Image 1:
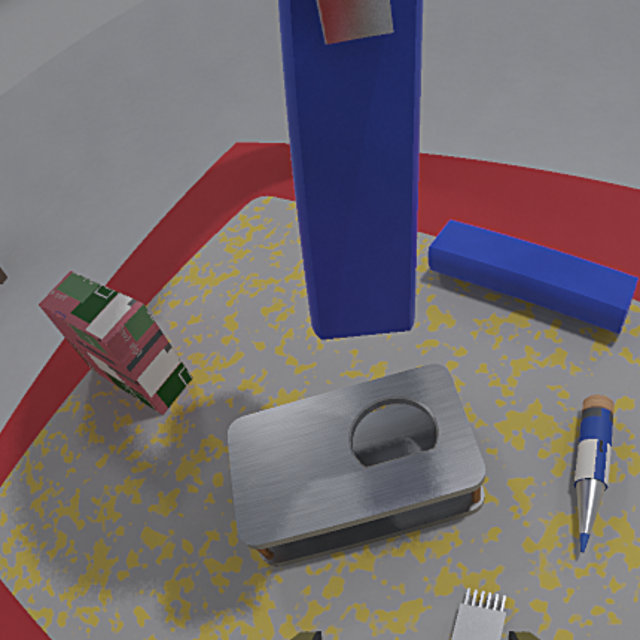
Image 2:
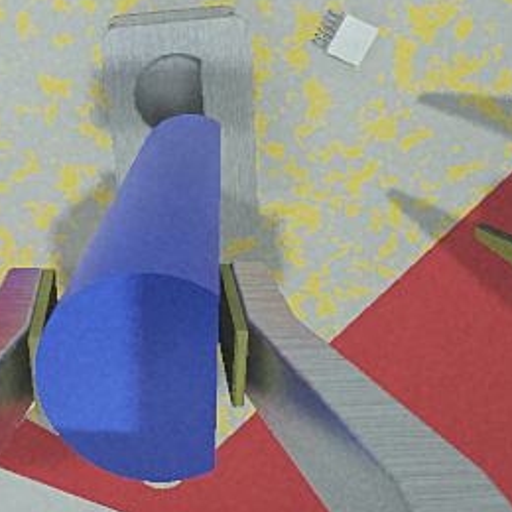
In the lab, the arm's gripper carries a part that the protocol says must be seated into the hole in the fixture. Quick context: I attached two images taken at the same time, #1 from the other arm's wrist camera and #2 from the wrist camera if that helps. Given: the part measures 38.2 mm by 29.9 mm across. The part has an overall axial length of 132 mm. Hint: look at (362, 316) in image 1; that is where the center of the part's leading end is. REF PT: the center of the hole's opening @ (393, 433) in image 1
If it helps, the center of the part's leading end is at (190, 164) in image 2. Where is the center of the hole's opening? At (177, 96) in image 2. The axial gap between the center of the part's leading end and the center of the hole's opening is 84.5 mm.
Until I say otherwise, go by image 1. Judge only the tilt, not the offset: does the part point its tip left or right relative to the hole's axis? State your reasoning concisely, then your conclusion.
Tip at (362, 316)
50 mm back along its center line: (356, 192)
If it were straight, that would be at (335, 206)
The difference has a component of 24.7 px right
At about 3.29 px/mm, that's 24.7 / 3.29 = 7.5 mm
Its tail end leans asin(7.5 / 50) = 9° that way, so its tip points left
Final answer: Left
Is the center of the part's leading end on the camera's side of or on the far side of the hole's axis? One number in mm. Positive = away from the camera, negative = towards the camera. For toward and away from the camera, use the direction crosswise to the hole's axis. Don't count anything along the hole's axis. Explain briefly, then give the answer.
Image 1: tip at (362, 316), hole at (393, 433)
Image 2: tip at (190, 164), hole at (177, 96)
Let g be the gap along the axis, d the offset away from image 1's camera, and s the offset to the right in image 1
s ≈ 0.0 mm
In image 1 it looks 44.1 mm out along the axis: 0.51 g + 0.86 d = 44.1
In image 2 it looks -1.1 mm across the axis (right is positive): -0.99 d + 0.17 s = -1.1
Solving: g = 84.6 mm, d = 1.1 mm
Final answer: 1.1
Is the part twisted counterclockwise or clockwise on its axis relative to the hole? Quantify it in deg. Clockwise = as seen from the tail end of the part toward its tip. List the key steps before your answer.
Across its tip, its midline runs from (311, 321) to (414, 311)
Matched to the hole, that would run from (311, 324) to (413, 308)
So it's rolled about 5° clockwise
Final answer: 5° clockwise
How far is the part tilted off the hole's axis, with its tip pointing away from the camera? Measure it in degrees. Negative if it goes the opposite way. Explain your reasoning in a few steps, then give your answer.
Tip at (362, 316)
50 mm back along its center line: (356, 192)
If it were straight, that would be at (335, 206)
The difference has a component of 12.0 px away from the camera
At about 1.81 px/mm, that's 12.0 / 1.81 = 6.6 mm
Its tail end leans asin(6.6 / 50) = 8° that way, so its tip points towards the camera
Final answer: -8
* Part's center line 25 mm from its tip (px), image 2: (186, 184)
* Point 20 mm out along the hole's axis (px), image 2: (180, 109)
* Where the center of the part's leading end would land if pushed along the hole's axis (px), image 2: (174, 96)
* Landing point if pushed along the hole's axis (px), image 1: (392, 432)
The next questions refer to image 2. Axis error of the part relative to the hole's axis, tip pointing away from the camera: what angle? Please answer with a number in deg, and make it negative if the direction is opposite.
10
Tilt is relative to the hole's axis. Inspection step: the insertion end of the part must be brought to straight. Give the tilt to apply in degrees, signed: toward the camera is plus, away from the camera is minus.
10°
